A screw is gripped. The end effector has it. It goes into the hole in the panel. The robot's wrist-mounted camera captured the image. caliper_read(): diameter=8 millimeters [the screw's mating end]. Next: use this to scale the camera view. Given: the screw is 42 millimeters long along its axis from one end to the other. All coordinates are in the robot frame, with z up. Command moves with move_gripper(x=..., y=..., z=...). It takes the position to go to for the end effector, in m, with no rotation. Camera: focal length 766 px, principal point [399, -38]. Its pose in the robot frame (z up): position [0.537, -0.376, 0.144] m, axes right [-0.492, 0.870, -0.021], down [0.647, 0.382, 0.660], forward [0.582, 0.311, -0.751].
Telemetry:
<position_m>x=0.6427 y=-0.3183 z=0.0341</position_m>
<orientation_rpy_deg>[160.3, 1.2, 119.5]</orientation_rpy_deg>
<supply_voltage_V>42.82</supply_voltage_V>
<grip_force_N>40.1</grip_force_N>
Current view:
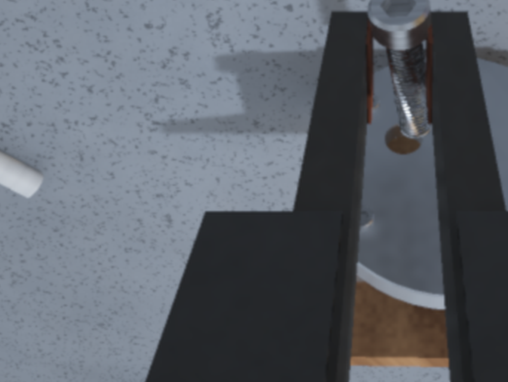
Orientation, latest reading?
[160.3, 1.2, 119.5]
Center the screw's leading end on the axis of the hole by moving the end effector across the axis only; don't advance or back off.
move_gripper(x=0.6443, y=-0.3210, z=0.0300)
